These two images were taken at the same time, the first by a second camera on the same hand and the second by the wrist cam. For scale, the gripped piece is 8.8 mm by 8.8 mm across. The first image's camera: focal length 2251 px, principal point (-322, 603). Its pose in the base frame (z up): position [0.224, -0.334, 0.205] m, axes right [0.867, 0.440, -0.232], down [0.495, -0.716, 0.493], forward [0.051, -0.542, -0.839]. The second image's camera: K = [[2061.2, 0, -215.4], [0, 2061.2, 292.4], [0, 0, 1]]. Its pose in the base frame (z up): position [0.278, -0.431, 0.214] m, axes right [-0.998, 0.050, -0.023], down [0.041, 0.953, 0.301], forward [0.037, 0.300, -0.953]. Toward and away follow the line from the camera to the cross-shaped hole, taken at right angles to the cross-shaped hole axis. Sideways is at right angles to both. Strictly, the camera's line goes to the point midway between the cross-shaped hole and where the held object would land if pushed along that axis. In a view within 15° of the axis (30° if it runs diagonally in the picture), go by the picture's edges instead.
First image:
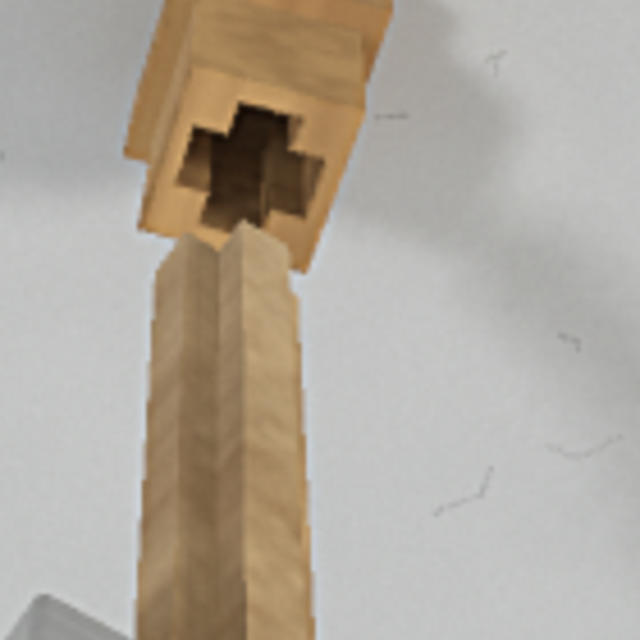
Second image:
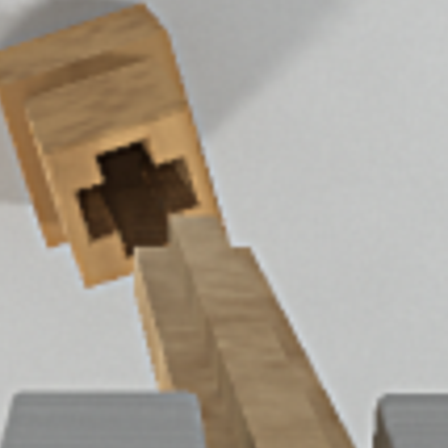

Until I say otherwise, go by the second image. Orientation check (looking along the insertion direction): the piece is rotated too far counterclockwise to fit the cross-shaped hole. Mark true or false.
False

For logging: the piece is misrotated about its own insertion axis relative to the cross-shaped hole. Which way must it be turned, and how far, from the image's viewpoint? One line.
counterclockwise 17 degrees

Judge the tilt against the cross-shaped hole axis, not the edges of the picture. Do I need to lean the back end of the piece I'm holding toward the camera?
No.

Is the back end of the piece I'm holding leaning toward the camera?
Yes.

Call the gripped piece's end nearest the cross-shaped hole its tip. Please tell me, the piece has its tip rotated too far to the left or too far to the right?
Too far to the right.

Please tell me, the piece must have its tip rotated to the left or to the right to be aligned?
To the left.

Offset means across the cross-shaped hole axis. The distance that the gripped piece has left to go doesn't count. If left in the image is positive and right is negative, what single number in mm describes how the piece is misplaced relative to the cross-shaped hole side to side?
-1.1 mm

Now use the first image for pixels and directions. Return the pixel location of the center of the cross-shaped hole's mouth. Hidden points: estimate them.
(248, 173)

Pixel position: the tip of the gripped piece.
(226, 281)

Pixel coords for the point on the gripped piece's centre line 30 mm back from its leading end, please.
(225, 532)

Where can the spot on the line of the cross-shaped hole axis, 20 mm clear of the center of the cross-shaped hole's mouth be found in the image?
(242, 272)

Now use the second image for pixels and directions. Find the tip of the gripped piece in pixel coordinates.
(191, 269)

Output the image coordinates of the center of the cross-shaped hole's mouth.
(137, 199)

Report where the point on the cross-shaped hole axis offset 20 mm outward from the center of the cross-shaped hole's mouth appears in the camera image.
(173, 264)

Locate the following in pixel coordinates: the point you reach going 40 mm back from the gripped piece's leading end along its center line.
(249, 421)

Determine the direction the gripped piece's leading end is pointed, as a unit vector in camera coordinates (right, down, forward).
[0.11, -0.23, 0.97]

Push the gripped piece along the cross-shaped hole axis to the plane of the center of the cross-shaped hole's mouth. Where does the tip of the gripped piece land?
(149, 195)

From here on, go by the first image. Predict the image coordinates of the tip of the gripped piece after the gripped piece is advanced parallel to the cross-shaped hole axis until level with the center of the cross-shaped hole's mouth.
(234, 169)

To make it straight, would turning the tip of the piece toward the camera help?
No

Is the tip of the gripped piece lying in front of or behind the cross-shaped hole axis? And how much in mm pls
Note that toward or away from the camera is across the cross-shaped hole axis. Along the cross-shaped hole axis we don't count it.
in front, 0.3 mm

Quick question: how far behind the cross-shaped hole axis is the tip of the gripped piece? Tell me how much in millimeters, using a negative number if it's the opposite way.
-0.3
